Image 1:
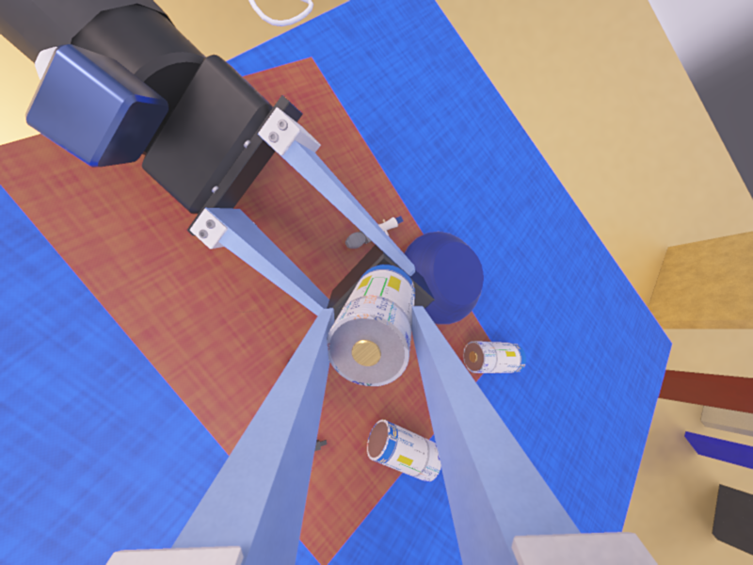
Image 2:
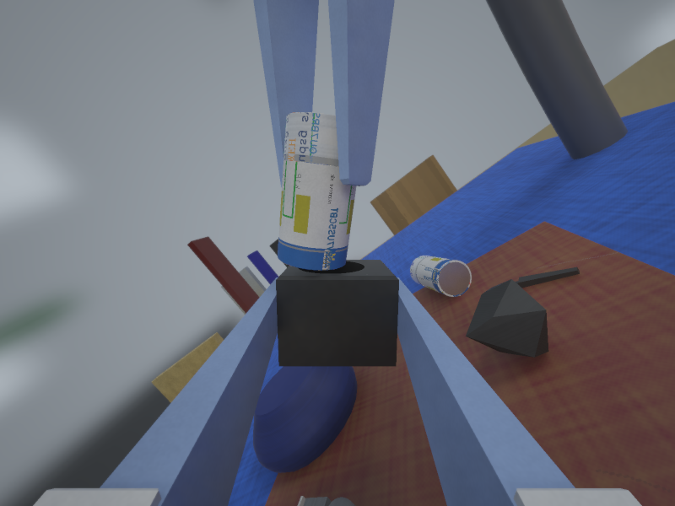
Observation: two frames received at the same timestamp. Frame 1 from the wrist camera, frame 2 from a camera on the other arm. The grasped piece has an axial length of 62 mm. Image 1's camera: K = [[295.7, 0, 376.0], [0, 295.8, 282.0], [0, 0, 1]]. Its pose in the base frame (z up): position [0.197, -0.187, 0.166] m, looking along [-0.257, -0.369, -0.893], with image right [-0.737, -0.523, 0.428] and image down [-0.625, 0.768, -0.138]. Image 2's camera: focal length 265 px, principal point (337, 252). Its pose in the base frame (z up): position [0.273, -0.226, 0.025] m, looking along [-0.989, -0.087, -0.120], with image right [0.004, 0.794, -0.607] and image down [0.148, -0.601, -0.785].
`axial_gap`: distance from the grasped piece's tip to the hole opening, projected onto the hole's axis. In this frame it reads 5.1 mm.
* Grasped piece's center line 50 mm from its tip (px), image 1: (371, 337)
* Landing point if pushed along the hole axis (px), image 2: (312, 269)
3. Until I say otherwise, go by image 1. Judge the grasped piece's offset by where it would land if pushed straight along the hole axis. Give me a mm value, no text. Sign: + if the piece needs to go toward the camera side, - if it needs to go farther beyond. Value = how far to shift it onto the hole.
-11.3
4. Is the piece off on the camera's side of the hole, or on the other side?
the camera's side
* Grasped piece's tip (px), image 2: (312, 258)
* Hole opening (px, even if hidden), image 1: (383, 305)
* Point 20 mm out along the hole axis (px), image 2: (331, 227)
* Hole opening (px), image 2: (331, 266)
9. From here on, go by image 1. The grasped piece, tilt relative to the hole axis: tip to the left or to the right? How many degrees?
Right, 10°
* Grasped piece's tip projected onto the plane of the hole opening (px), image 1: (385, 288)
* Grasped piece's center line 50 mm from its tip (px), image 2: (323, 149)
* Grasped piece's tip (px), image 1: (386, 291)
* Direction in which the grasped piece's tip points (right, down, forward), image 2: [-0.12, 0.95, 0.27]
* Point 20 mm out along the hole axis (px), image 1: (385, 321)
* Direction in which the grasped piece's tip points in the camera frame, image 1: [0.15, -0.36, 0.92]
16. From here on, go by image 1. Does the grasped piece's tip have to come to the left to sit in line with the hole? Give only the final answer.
Yes
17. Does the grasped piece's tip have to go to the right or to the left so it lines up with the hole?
Left
